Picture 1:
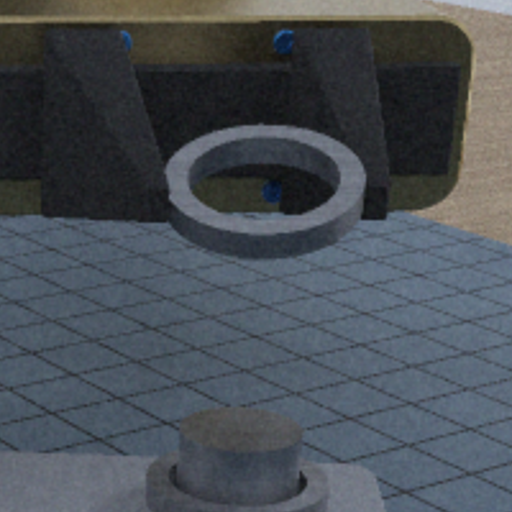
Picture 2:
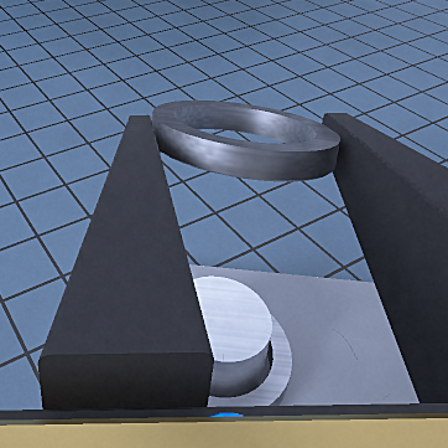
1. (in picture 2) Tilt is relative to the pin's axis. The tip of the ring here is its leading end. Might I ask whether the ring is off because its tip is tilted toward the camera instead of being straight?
Yes
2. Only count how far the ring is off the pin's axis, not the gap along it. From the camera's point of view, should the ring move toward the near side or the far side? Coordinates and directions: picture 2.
Toward the near side.
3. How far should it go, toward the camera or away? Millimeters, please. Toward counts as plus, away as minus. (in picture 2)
+4 mm
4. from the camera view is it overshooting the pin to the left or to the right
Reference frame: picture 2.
to the left
